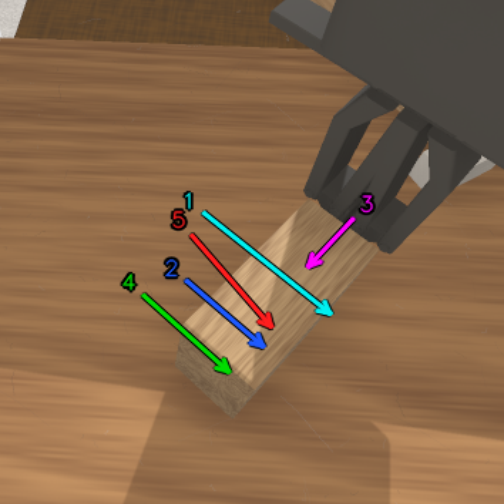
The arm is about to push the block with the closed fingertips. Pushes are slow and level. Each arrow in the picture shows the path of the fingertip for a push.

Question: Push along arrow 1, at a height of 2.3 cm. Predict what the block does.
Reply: It slides, and turns clockwise by about 55° (seen from above).
